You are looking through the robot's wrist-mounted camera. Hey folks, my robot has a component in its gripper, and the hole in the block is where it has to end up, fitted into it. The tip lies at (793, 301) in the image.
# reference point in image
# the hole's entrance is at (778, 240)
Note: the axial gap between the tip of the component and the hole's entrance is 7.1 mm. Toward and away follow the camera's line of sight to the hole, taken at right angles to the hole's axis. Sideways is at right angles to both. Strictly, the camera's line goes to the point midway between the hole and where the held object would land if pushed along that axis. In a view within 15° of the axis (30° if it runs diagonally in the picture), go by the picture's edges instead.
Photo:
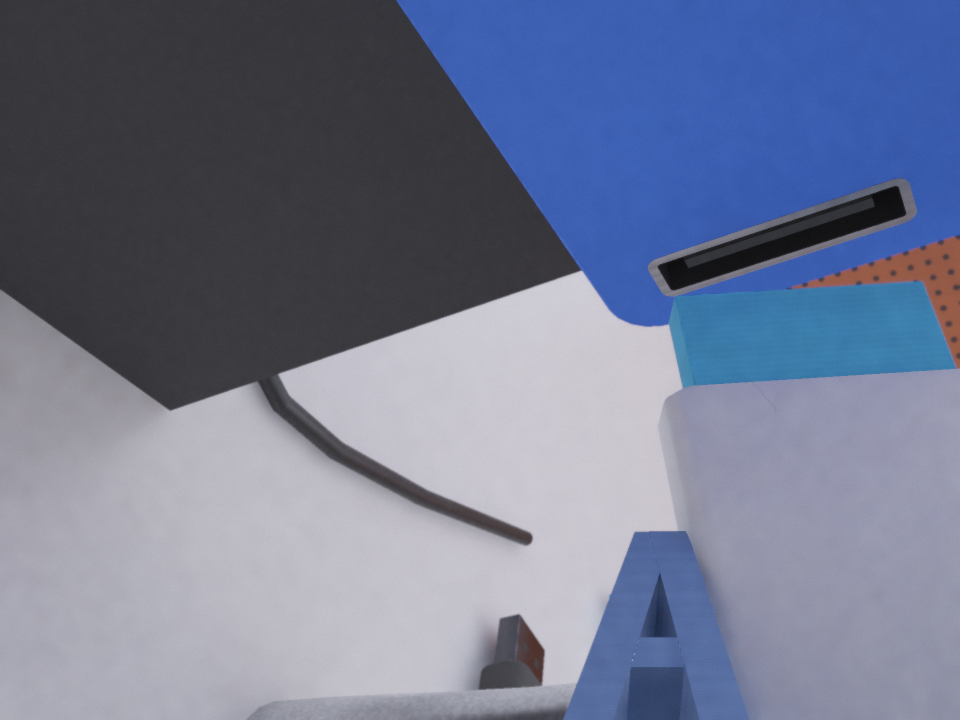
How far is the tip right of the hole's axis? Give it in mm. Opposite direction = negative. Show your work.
Tip at (793, 301), hole at (778, 240)
Gap along the axis ≈ 7.1 mm
Pushed straight in, it lands at (778, 240)
Its miss has a component of 0.0 px right
Scale that way ≈ 11.25 px/mm
Offset = 0.0 / 11.25 = 0.0 mm
Answer: 0.0
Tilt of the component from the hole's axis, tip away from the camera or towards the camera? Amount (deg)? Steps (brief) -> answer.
If it were straight, the component would be seen about 54° from end-on
It's seen about 55° from end-on
Its tail end leans 55 - 54 = 1° away from the camera, so its tip points towards the camera
Answer: 1° towards
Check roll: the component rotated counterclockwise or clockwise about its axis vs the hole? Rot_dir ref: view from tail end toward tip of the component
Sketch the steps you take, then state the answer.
Across its tip, its midline runs from (670, 308) to (915, 293)
Matched to the hole, that would run from (676, 341) to (920, 258)
So it's rolled about 27° clockwise
Answer: clockwise
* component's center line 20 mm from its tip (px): (854, 501)
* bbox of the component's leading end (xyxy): [667, 279, 922, 322]
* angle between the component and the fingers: 31°
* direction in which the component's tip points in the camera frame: [-0.08, -0.82, 0.57]
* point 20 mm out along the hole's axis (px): (824, 424)
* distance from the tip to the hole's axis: 0.0 mm
